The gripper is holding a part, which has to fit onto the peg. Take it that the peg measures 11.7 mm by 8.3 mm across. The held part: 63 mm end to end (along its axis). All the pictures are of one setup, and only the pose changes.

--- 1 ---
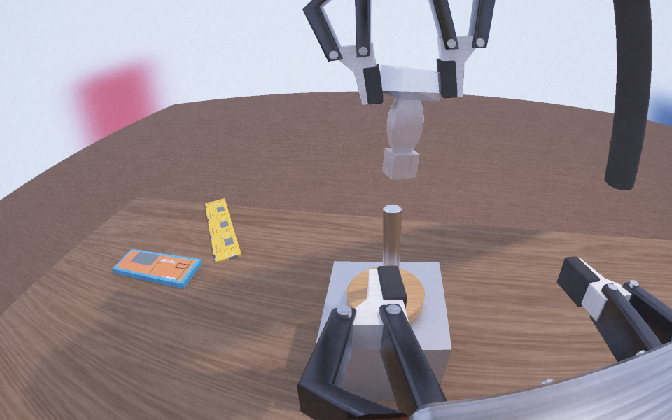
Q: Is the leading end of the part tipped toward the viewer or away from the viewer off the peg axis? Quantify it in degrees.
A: 2° toward
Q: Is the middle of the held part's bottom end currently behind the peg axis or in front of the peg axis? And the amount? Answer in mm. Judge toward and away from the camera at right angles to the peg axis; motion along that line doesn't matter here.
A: 4 mm behind
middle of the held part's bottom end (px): (398, 174)
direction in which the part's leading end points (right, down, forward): [-0.04, 0.87, 0.50]
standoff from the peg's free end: 20 mm

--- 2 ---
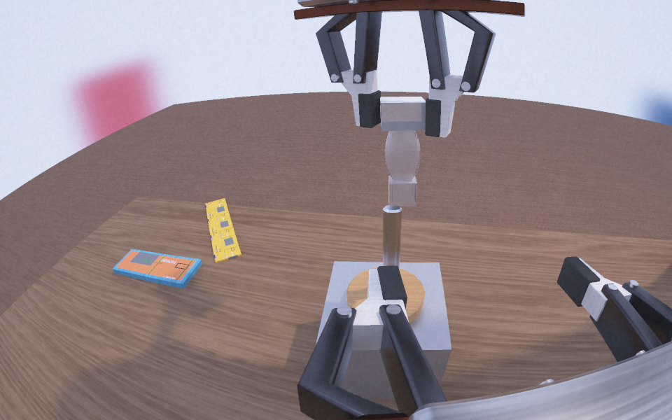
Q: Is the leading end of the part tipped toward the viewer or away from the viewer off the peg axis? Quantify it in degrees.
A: 4° toward
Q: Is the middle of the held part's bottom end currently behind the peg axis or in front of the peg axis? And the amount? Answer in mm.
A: 4 mm behind
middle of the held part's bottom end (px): (402, 201)
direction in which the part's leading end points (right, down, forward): [0.07, 0.89, 0.44]
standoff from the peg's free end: 2 mm

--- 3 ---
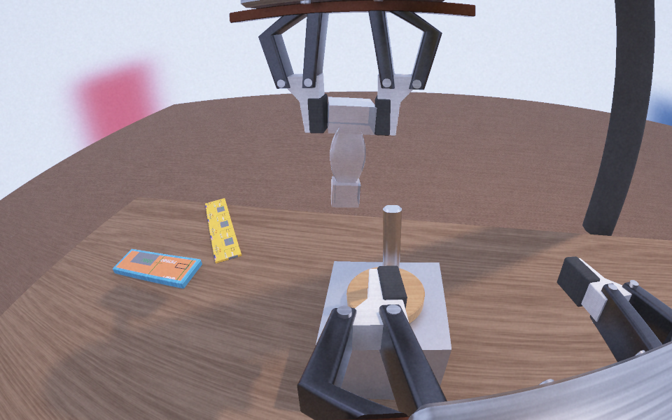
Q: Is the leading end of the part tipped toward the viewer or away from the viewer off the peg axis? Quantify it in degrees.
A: 2° toward
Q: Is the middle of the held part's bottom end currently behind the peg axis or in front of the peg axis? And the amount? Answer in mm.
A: 3 mm behind
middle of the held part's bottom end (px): (344, 202)
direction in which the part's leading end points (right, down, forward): [-0.05, 0.87, 0.49]
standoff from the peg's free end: 3 mm

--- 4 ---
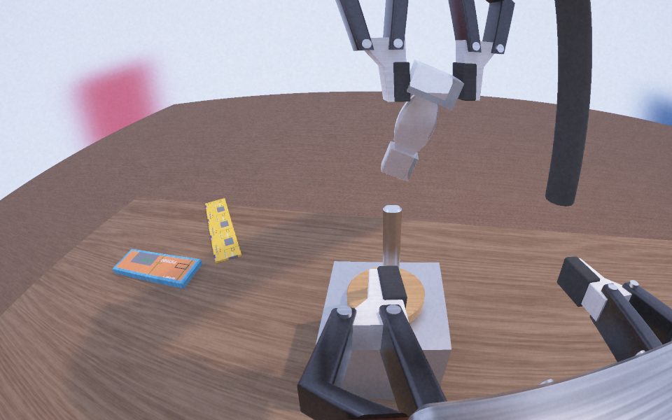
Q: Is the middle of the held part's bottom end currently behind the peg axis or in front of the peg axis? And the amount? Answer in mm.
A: 2 mm in front
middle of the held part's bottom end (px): (394, 172)
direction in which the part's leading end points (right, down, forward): [-0.30, 0.79, 0.53]
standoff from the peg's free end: 25 mm

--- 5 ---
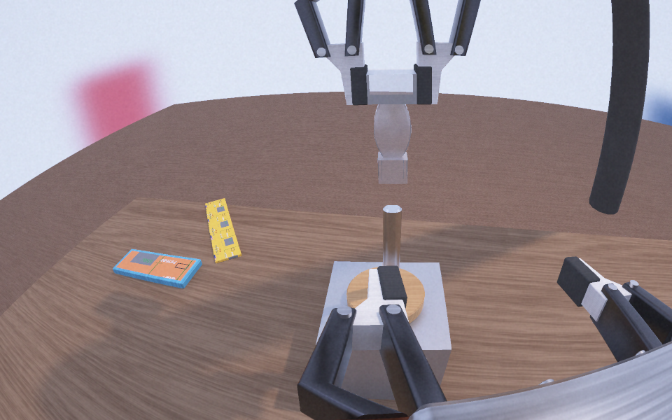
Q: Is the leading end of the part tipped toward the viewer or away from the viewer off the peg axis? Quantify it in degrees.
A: 0°
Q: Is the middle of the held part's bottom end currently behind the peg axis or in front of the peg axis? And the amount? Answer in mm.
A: 0 mm
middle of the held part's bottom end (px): (392, 179)
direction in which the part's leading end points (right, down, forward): [0.07, 0.86, 0.51]
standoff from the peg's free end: 19 mm

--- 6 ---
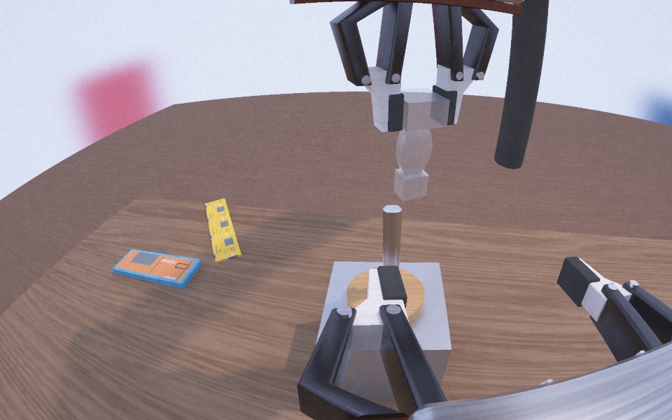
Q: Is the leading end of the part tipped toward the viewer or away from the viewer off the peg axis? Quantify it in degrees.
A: 5° away
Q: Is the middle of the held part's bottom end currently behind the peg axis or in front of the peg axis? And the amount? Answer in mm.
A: 7 mm behind
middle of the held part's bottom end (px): (409, 193)
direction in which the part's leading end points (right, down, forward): [0.03, 0.81, 0.59]
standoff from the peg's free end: 6 mm

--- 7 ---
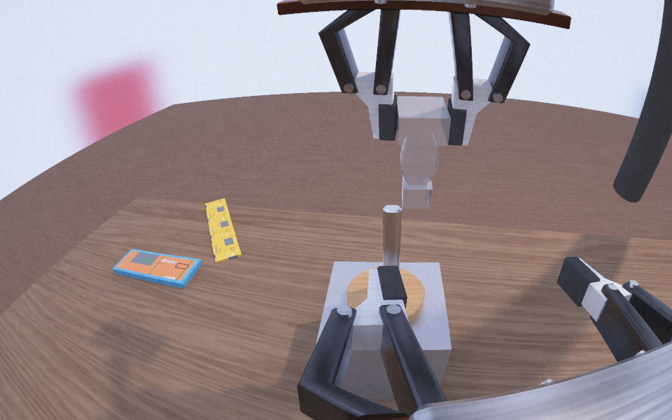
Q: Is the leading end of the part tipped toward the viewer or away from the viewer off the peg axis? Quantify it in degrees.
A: 13° away
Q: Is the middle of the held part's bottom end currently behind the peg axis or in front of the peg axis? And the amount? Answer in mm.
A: 0 mm
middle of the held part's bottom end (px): (415, 201)
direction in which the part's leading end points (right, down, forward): [0.09, 0.72, 0.68]
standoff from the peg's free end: 5 mm

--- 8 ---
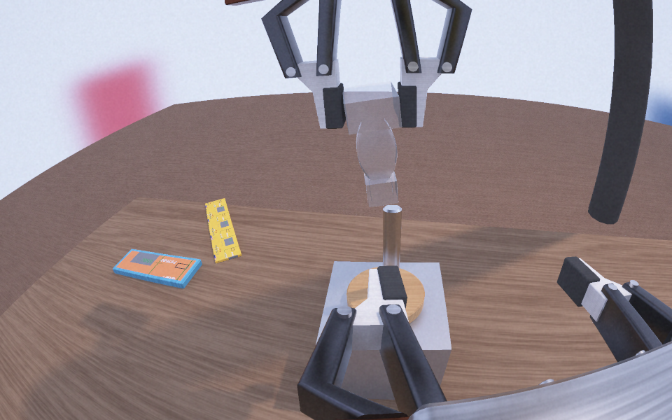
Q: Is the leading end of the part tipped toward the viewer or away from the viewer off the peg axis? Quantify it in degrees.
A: 8° away
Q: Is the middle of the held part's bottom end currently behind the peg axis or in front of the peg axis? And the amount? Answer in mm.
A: 12 mm in front
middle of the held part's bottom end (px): (382, 198)
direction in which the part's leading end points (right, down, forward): [0.17, 0.78, 0.60]
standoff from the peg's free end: 13 mm
